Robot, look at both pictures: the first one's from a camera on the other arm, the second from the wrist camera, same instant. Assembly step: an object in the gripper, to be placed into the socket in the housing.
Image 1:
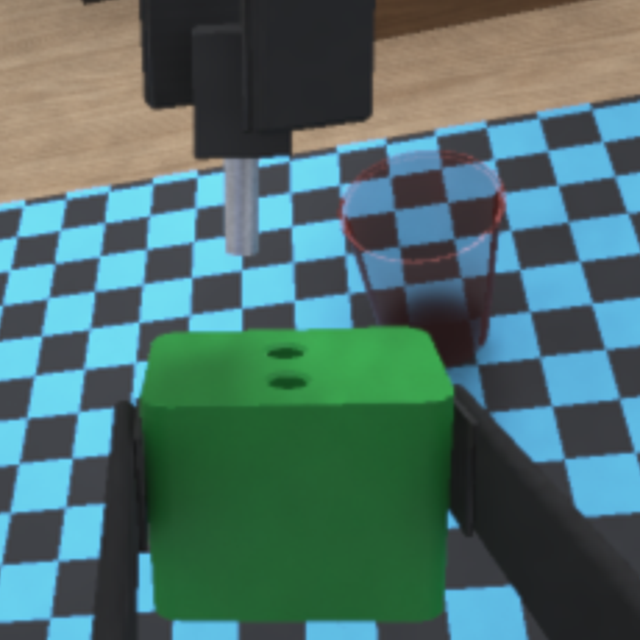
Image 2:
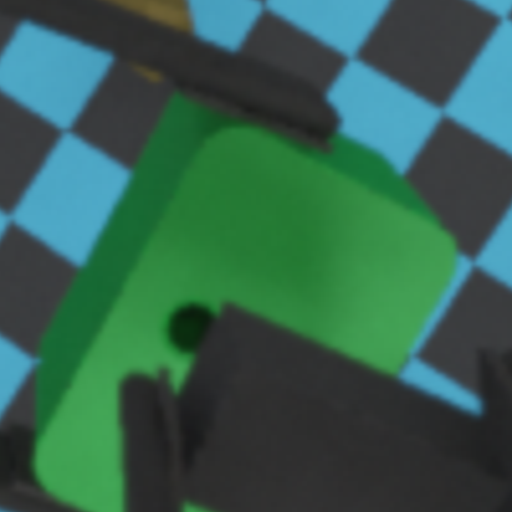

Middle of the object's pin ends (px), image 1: [240, 241]
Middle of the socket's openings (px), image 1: [286, 364]
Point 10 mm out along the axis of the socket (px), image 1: [285, 303]
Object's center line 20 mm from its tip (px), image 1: [240, 105]
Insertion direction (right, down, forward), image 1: [0.05, 0.94, 0.35]
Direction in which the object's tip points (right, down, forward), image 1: [0.03, 0.95, 0.32]
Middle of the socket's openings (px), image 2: [243, 355]
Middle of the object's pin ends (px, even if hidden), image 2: [295, 361]
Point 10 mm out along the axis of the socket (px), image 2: [252, 385]
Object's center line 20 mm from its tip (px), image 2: [325, 441]
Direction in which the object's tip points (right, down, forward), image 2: [-0.04, -0.32, 0.95]
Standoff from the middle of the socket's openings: 19.9 mm
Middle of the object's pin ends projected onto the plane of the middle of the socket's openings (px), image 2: [272, 302]
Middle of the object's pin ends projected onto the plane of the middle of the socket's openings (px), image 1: [244, 365]
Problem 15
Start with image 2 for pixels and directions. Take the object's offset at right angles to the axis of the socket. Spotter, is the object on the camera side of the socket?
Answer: Yes
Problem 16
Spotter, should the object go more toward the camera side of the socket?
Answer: No
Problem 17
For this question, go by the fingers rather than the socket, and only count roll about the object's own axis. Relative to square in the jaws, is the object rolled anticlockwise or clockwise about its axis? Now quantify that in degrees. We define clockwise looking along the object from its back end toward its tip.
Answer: 29° clockwise
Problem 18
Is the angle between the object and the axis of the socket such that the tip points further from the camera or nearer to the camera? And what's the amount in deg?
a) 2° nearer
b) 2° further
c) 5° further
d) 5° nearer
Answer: a
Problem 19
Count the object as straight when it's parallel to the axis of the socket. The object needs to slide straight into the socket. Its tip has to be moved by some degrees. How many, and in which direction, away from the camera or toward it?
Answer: 2 degrees, away from the camera.
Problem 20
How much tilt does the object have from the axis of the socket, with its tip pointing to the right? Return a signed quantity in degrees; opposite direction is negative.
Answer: 0
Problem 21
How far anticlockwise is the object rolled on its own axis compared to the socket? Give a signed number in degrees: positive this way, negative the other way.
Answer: 2
